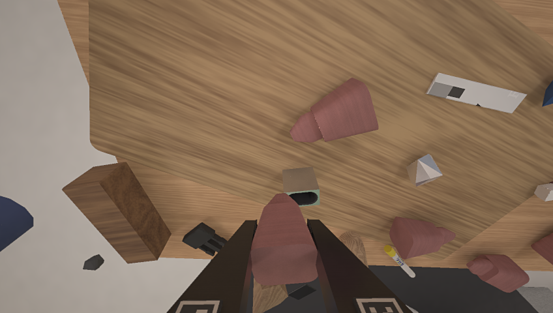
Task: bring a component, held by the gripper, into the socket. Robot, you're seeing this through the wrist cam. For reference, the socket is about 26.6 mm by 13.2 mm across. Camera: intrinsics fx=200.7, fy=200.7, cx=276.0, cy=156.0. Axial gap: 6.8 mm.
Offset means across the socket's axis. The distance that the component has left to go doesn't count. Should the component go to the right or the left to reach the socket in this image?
The right
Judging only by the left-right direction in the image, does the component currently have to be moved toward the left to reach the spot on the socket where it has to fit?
No
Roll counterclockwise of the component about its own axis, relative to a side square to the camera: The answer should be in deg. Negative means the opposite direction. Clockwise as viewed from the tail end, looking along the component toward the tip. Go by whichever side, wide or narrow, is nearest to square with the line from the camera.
4.4
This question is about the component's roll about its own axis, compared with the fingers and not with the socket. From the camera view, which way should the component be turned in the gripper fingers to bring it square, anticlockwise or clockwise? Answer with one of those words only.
clockwise
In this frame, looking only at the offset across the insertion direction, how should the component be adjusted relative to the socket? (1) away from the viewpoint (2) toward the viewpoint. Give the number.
1
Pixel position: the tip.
(281, 195)
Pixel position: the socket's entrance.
(302, 198)
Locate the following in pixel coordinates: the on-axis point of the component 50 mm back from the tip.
(283, 247)
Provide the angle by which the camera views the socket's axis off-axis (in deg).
42.4°
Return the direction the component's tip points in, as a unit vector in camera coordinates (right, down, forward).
[-0.01, -0.50, 0.87]
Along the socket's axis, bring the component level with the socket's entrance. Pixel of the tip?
(281, 190)
